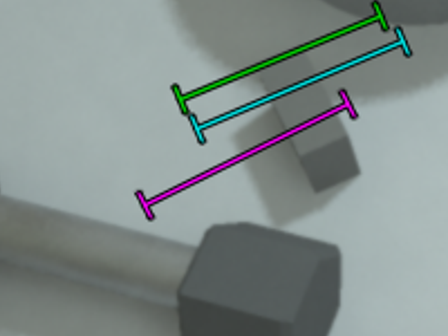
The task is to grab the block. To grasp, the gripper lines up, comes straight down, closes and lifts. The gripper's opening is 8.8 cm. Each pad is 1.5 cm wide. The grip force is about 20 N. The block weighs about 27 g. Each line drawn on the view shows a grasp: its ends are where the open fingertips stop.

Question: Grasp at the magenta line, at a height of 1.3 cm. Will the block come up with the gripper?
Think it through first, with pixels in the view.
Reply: Open fingertips: [144, 205] and [348, 104]
Way in: clear.
The fingers overlap it by 1.8 cm from their tips.
Width at the pads: 1.9 cm
Once gripped, the pads press on it head-on.
Weight: about 27 g
Center of mass: [308, 119], 0.0 cm horizontally from the middle of where it's gripped
The pads can hold that.
Answer: Yes.
